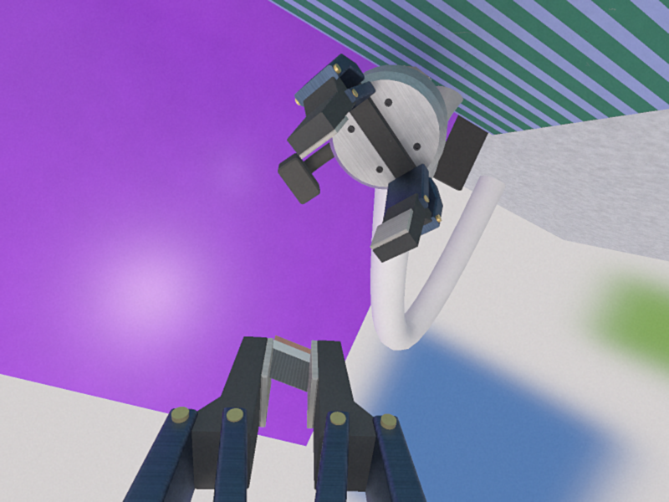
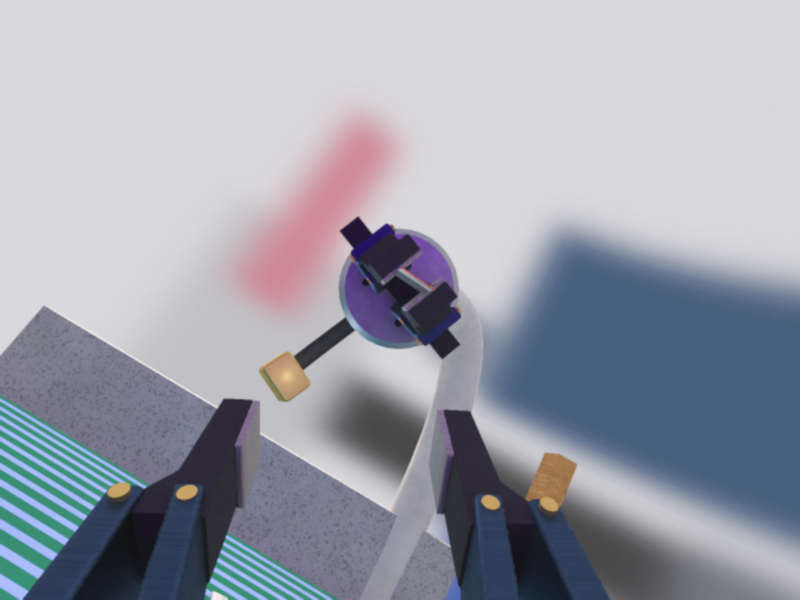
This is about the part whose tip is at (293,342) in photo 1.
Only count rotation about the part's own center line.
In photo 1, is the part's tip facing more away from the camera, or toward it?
Away

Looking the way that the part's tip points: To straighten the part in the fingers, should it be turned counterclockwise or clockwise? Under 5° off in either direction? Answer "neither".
Counterclockwise

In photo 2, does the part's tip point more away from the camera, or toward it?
Toward

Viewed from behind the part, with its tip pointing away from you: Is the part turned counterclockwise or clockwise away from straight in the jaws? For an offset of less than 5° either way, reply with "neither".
Clockwise
